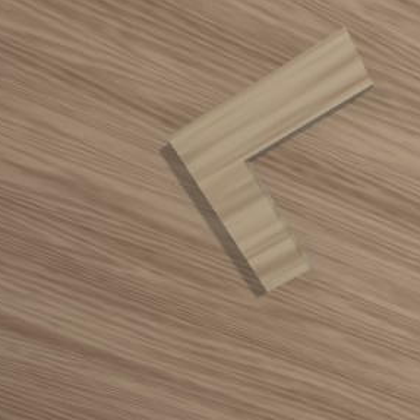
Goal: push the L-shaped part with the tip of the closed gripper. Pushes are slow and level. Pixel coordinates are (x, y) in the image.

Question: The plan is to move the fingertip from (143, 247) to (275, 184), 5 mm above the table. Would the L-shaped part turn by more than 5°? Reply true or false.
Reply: true
